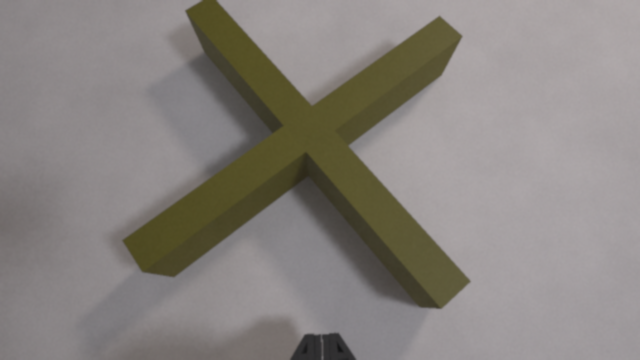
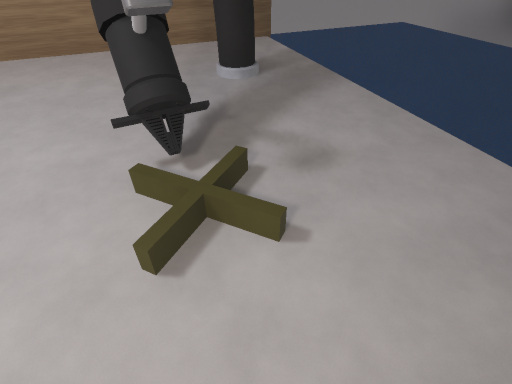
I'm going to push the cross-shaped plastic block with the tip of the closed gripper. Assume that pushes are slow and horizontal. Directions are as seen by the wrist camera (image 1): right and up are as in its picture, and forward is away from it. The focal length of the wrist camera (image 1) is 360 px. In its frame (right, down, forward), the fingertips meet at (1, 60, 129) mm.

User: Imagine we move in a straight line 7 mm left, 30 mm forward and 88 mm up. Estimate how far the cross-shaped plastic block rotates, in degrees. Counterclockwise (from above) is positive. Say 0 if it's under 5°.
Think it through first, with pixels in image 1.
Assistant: The push goes from (322, 347) to (305, 115).
In image 1, it goes mostly up.
The center of mass is at (310, 143). Projected to the push's height, it's at (309, 135).
The push's line passes through the center of mass.
Pushing up, through the center of mass, slides it with almost no turn.
Answer: 0
